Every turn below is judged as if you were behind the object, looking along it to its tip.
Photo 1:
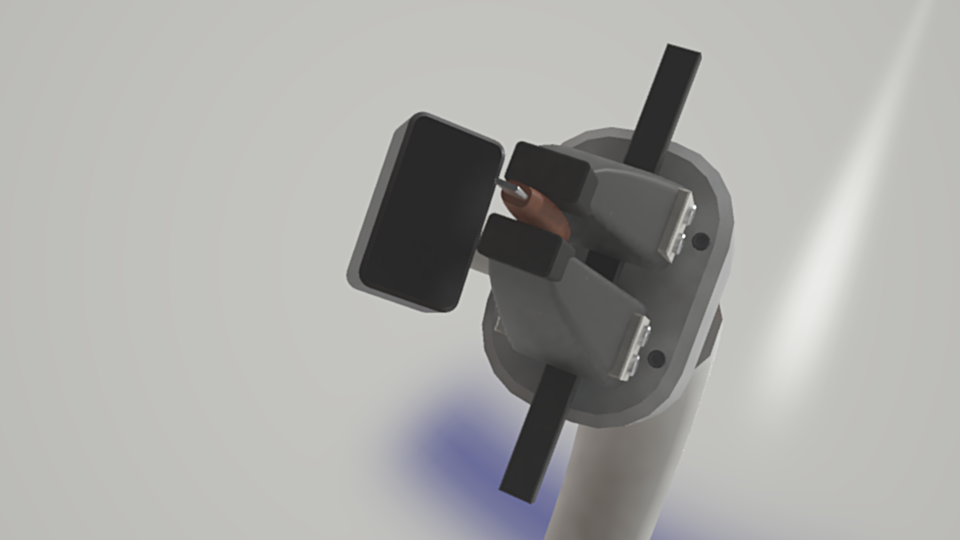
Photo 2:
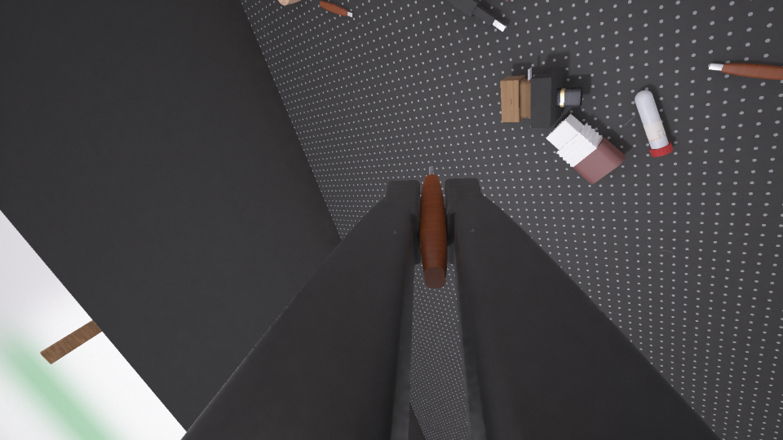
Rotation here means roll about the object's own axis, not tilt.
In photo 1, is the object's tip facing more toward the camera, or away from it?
toward
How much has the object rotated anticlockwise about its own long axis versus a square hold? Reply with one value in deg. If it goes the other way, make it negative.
4
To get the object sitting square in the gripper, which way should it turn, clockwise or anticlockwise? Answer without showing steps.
clockwise
